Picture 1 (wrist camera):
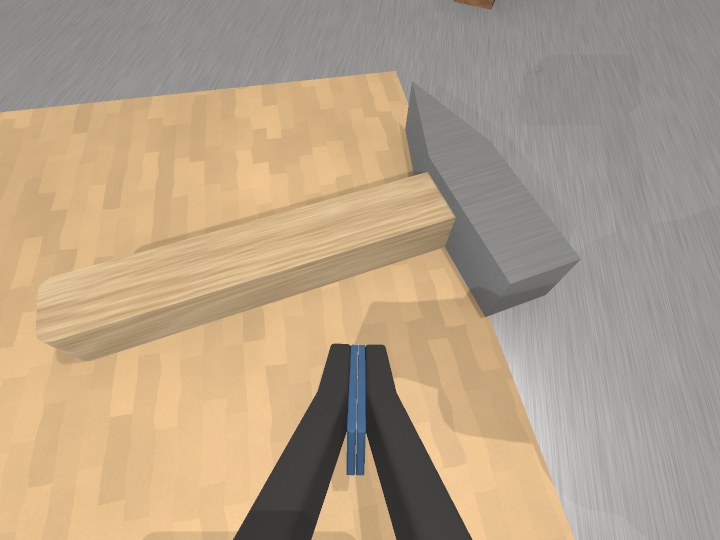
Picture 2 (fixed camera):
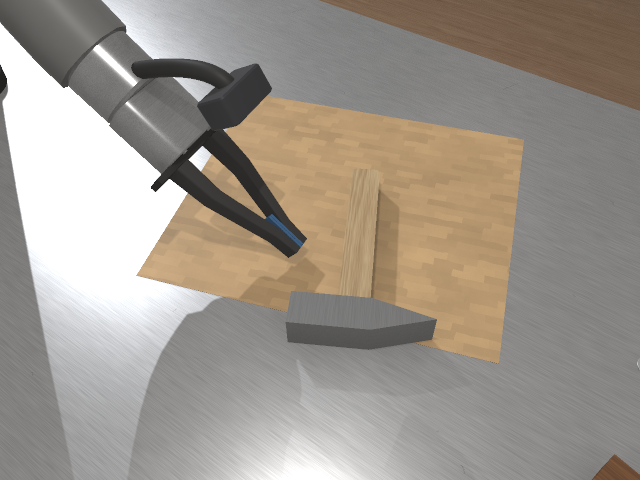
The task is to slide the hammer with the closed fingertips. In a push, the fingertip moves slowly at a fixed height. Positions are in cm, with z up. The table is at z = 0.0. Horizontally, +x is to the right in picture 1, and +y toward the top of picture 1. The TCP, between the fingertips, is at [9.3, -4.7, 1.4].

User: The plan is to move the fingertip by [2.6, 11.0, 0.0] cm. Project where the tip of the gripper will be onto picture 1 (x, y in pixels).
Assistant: [410, 145]

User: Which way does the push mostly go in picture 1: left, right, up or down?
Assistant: up

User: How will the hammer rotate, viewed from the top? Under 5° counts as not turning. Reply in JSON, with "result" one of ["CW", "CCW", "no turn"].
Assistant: {"result": "CW"}

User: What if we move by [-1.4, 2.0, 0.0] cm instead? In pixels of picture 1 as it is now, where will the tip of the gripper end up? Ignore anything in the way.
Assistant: [320, 312]

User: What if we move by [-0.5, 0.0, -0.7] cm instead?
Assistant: [345, 368]
